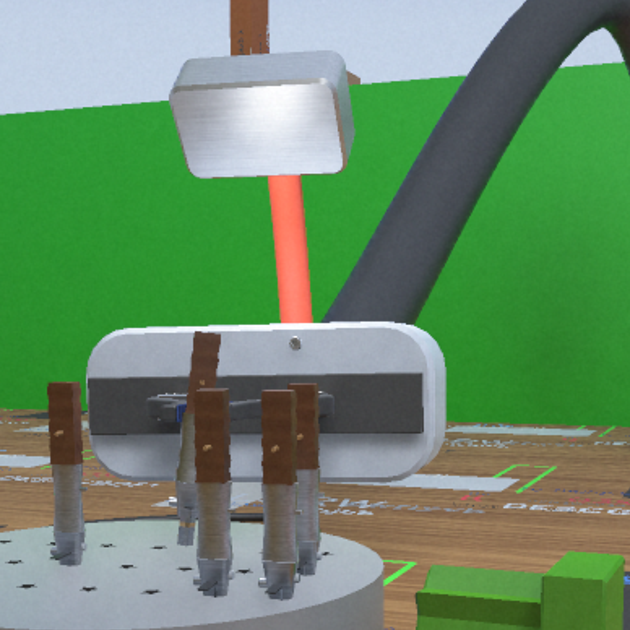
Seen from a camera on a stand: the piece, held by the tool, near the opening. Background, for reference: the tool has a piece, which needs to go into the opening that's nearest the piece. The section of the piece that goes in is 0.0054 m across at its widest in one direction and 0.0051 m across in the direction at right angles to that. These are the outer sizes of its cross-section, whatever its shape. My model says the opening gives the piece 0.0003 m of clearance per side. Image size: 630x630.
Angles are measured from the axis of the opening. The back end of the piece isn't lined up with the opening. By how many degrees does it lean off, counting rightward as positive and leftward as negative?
+7.5°
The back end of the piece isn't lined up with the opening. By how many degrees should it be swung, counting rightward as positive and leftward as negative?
-7.5°
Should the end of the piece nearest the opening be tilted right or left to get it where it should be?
right
